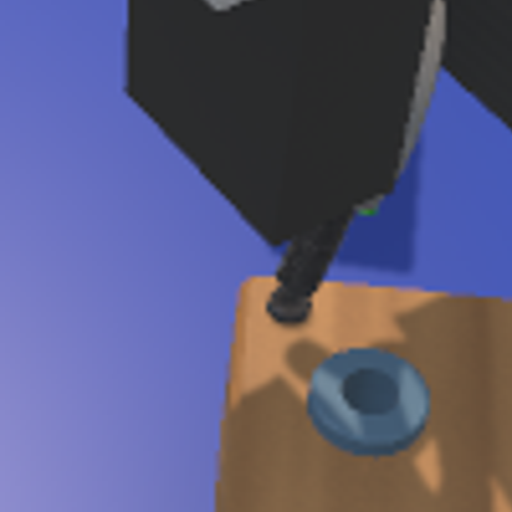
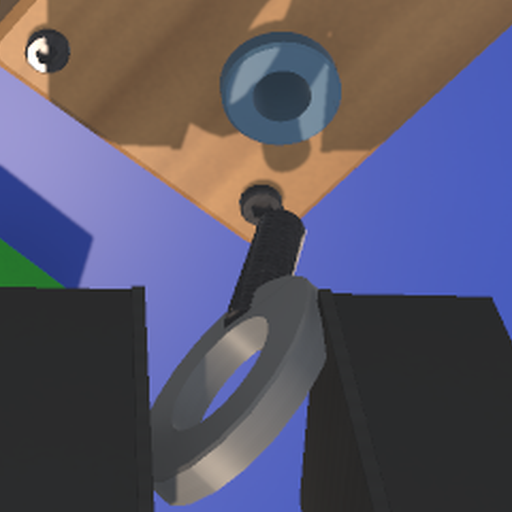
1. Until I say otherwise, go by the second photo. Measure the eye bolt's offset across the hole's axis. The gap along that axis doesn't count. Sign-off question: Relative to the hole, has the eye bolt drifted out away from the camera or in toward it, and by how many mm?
Out away from the camera, 12.8 mm

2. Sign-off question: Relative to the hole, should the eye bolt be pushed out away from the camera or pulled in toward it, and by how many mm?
In toward the camera, 12.8 mm

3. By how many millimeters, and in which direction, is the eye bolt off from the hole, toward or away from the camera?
12.8 mm away from the camera

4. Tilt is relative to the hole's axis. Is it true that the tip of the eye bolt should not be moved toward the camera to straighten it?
No

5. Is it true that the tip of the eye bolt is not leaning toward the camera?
Yes

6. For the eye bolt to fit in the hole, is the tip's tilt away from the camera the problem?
Yes

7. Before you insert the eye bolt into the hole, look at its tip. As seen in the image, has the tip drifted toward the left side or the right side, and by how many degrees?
The right side, 17 degrees

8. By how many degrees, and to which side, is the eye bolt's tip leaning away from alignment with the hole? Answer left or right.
17 degrees, right

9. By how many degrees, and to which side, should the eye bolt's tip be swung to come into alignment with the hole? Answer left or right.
17 degrees, left

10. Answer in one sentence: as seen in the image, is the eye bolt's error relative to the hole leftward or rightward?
Its error is leftward.
